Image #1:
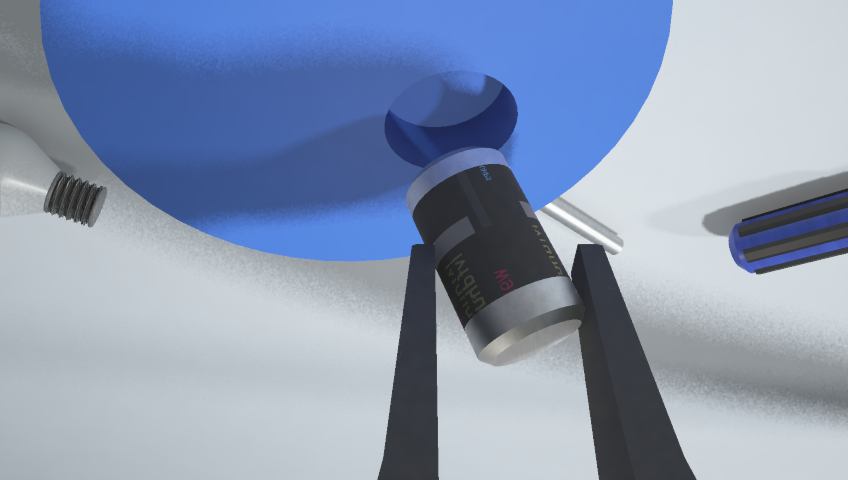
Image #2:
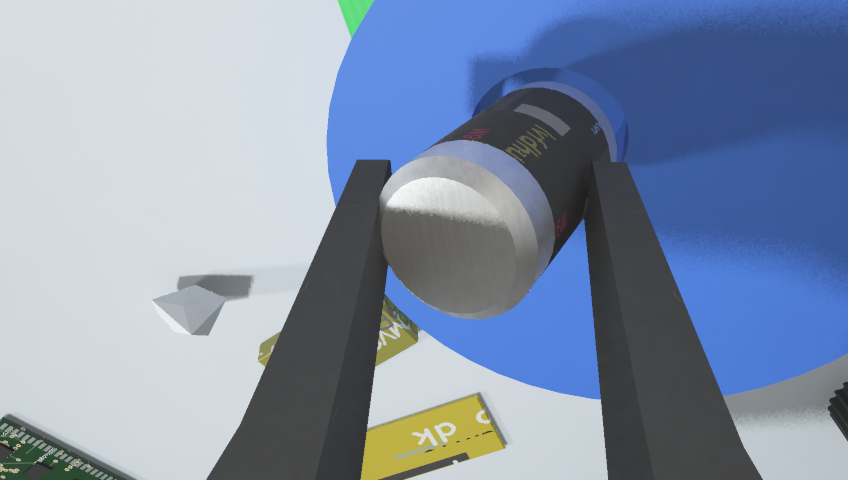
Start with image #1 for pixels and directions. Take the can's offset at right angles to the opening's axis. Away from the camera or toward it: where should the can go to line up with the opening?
Toward it

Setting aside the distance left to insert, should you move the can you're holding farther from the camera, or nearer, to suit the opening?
Nearer

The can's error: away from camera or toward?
Away from the camera.

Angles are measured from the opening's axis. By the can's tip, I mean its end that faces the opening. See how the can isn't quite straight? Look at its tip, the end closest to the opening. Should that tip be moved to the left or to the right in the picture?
Right

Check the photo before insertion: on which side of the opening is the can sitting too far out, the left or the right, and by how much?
The left, 2 mm

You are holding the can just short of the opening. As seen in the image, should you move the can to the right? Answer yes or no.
Yes

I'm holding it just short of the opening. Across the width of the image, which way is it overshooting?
To the left.

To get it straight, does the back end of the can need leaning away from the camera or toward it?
Toward the camera

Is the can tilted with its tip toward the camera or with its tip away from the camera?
It's tilted 13.9° with its tip toward the camera.

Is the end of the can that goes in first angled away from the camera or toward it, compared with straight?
toward
